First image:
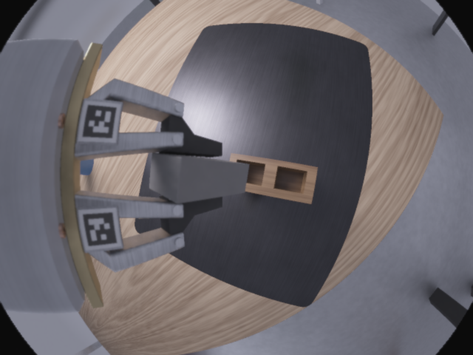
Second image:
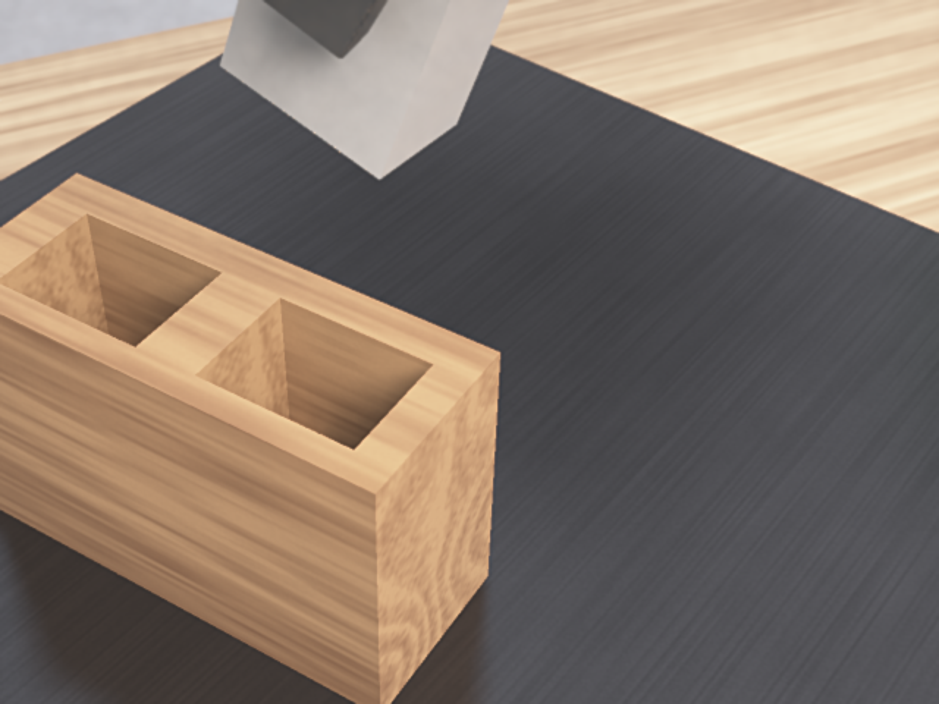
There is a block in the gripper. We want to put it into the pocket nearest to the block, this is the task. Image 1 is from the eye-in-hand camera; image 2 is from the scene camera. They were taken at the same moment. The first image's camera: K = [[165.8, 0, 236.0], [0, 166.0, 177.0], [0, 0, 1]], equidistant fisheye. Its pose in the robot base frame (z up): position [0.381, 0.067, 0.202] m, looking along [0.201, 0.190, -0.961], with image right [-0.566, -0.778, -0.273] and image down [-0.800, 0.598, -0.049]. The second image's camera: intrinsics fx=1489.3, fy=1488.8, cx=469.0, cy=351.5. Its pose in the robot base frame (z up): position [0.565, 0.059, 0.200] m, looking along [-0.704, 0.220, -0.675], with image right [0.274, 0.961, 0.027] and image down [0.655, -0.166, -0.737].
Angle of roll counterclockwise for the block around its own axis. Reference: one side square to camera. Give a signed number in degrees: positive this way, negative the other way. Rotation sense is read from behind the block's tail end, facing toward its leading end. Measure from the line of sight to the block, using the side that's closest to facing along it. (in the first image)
-10.3
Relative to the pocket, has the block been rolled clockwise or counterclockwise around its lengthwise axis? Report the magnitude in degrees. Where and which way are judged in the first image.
Clockwise, 0.9°
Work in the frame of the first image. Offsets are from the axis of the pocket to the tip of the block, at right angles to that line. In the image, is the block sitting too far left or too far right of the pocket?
Left
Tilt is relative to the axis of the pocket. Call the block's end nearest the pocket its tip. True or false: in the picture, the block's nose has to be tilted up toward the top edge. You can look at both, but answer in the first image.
False
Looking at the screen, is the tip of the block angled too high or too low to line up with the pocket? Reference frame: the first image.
Too high
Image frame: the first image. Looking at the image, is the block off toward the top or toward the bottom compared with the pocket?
It's off toward the bottom of the image.
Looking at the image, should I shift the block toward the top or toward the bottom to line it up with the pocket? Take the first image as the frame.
Shift it toward the top of the image.
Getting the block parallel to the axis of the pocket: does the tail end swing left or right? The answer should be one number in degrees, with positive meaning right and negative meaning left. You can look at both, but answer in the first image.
17.8
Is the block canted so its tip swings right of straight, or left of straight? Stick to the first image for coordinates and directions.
Right
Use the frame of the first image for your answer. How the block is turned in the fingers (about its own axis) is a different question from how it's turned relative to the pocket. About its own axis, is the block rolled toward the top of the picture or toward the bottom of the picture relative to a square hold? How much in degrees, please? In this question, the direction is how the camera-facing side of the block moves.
Down, 10.2°
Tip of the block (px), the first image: (231, 175)
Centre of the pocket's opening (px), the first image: (249, 172)
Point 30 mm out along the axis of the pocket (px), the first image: (240, 169)
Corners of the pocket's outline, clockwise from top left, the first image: (236, 159), (265, 163), (261, 186), (232, 180)
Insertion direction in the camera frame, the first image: [0.27, 0.05, 0.96]
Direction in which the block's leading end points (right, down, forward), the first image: [0.55, -0.01, 0.83]
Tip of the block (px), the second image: (340, 97)
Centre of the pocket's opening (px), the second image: (315, 369)
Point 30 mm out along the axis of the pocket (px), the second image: (305, 203)
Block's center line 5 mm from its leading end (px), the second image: (351, 66)
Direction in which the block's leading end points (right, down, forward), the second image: [-0.33, 0.66, 0.68]
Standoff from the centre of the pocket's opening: 44.0 mm
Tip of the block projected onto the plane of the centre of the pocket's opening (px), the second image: (349, 352)
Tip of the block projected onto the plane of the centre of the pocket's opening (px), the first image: (245, 178)
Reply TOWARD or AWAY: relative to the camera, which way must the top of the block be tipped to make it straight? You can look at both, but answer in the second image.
AWAY
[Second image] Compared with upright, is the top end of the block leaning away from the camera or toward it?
toward
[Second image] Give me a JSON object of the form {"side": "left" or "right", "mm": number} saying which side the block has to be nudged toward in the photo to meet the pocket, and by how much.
{"side": "left", "mm": 5.1}
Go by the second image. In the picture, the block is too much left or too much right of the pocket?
Too much right
